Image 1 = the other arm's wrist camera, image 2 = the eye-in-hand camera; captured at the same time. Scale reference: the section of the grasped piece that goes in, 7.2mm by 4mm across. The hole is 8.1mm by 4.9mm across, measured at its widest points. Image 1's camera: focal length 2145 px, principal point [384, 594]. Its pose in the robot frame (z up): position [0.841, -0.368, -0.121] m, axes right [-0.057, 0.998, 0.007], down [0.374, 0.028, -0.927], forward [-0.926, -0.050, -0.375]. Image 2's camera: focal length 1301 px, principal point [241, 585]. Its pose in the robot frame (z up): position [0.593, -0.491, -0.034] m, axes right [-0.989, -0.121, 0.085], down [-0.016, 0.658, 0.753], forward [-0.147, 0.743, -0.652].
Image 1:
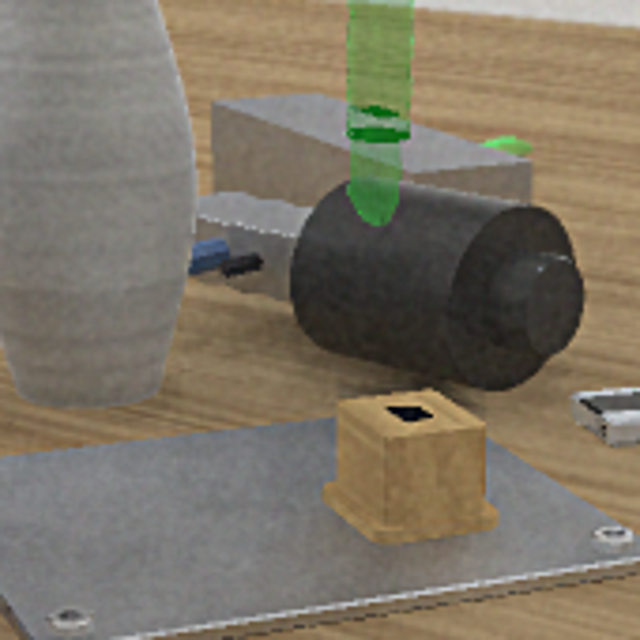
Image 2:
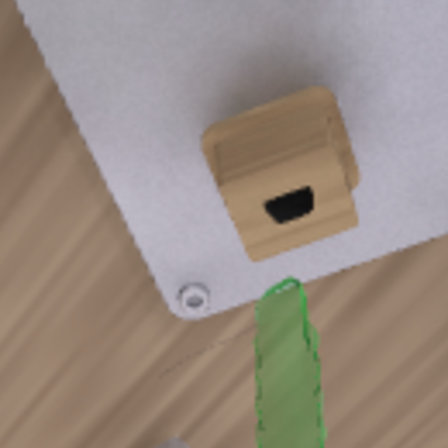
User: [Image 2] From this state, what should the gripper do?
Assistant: Tilt the grasped piece's tail end 4° right, pivoting on its leading end. Twist it 16° clockwise, as seen from its tail end. Shift the grasped piece 3.2 mm right and 5.9 mm to the far side. Then slide it straight in.
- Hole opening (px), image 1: [410, 413]
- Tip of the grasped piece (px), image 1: [376, 221]
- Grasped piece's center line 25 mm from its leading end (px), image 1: [380, 29]
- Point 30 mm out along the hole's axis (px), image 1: [413, 196]
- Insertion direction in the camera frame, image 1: [-0.01, 0.93, 0.38]
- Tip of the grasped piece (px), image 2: [283, 287]
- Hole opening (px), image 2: [290, 206]
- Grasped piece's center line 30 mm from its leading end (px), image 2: [290, 437]
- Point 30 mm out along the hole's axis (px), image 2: [314, 327]
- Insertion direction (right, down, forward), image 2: [-0.09, -0.75, 0.65]
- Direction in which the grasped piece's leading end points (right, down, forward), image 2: [-0.01, -0.76, 0.65]
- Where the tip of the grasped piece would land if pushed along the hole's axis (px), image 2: [264, 177]
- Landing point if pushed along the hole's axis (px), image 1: [374, 422]
